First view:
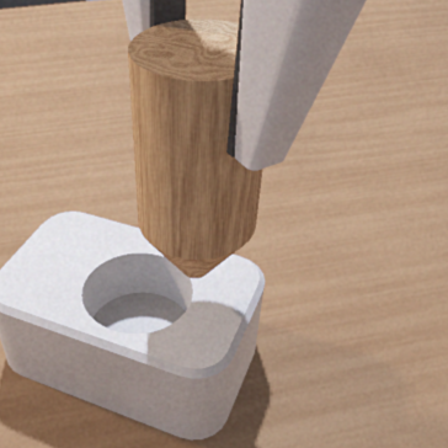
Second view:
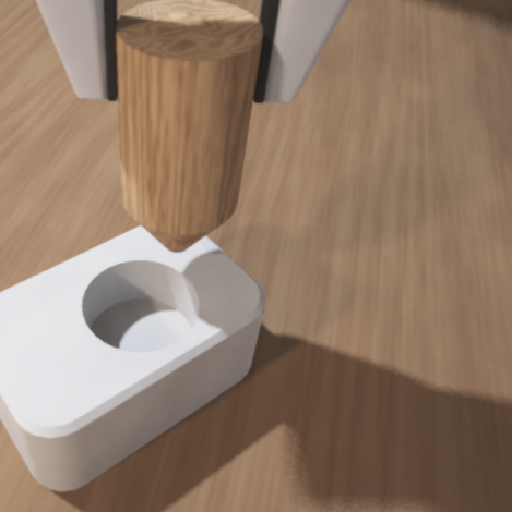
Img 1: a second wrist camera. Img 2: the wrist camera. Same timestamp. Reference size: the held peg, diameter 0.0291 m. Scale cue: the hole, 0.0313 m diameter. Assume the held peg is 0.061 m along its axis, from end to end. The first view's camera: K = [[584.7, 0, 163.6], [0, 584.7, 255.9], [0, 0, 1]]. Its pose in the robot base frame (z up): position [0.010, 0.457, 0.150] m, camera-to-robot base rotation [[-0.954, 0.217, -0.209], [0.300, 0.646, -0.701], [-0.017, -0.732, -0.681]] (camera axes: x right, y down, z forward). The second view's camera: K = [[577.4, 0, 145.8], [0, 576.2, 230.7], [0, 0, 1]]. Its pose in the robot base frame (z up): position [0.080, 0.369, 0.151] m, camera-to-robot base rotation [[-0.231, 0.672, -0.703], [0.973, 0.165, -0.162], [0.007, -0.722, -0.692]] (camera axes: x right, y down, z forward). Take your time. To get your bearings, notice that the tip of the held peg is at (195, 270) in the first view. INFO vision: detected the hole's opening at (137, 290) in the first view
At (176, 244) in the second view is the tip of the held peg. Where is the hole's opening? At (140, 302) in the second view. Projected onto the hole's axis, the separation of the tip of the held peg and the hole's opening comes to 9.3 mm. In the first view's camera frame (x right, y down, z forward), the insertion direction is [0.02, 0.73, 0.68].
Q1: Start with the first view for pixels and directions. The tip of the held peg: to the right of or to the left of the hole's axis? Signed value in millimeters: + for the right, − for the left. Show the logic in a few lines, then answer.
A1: Tip at (195, 270), hole at (137, 290)
Gap along the axis ≈ 9.3 mm
Pushed straight in, it lands at (194, 294)
Its miss has a component of 57.4 px to the right
Scale that way ≈ 3.58 px/mm
Offset = 57.4 / 3.58 = 16.0 mm
So: 16.0

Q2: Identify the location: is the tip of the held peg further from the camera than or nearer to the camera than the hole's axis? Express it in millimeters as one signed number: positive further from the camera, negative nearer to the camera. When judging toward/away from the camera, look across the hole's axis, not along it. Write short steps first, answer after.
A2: The first view: tip at (195, 270), hole at (137, 290)
The second view: tip at (176, 244), hole at (140, 302)
Let g be the gap along the axis, d the offset away from the first view's camera, and s the offset to the right in the first view
s ≈ 16.0 mm
In the first view it looks 4.3 mm out along the axis: 0.69 g + 0.72 d - 0.05 s = 4.3
In the second view it looks 9.8 mm across the axis (right is positive): -0.86 d + 0.51 s = 9.8
Solving: g = 9.4 mm, d = -1.9 mm
So: -1.9
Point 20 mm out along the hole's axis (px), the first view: (133, 236)
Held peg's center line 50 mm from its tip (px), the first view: (200, 98)
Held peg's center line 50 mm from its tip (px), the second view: (186, 76)
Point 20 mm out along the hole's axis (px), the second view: (140, 250)
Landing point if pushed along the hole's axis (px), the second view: (175, 267)
